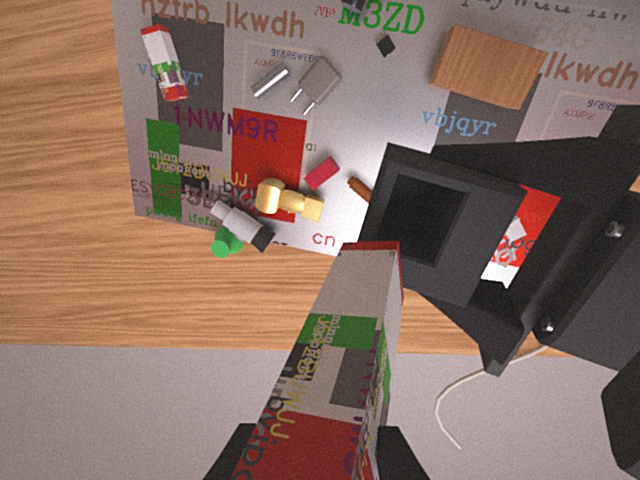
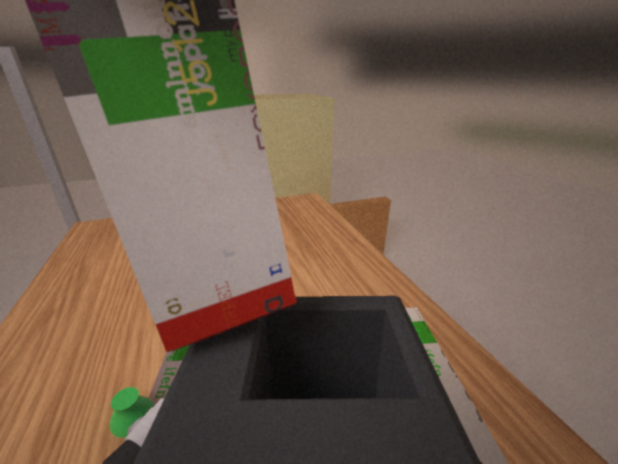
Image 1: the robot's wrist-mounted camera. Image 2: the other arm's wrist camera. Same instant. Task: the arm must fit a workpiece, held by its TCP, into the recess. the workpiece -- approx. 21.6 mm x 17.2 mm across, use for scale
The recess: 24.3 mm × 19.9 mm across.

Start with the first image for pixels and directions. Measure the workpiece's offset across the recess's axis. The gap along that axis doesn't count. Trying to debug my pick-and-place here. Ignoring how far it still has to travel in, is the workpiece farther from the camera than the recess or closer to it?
Farther

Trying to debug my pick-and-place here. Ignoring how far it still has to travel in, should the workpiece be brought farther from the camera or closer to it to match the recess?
Closer

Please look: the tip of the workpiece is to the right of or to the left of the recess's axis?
Left

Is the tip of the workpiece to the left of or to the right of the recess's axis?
Left

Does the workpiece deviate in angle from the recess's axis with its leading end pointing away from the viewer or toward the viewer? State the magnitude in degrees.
Toward, 8 degrees

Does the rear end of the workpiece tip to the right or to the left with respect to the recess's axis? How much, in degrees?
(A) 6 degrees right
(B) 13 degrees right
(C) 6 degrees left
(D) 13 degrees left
C

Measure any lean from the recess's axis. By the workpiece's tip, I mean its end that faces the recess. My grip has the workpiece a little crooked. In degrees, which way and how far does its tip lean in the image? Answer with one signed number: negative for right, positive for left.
-6°

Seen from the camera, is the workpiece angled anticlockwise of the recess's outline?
Yes

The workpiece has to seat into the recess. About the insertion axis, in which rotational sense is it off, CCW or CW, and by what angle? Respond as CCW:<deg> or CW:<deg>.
CCW:23
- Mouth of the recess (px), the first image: [416, 221]
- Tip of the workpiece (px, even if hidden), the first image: [374, 268]
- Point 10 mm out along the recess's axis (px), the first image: [418, 233]
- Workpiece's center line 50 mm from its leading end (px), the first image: [333, 415]
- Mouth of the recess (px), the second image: [329, 342]
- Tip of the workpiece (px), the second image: [228, 305]
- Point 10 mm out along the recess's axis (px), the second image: [330, 292]
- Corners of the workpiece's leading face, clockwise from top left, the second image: [174, 304], [267, 273], [291, 306], [174, 350]
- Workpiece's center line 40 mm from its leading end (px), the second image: [160, 71]
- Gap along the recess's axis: 2.2 mm
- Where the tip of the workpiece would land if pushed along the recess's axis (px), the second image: [230, 315]
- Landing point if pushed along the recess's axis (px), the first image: [374, 265]

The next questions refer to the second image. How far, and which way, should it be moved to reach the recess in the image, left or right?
17.5 mm right

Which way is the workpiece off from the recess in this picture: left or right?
left

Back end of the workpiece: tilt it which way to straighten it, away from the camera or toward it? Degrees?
Toward the camera, 4°

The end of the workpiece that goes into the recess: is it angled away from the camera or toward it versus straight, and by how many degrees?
Toward the camera, 4°
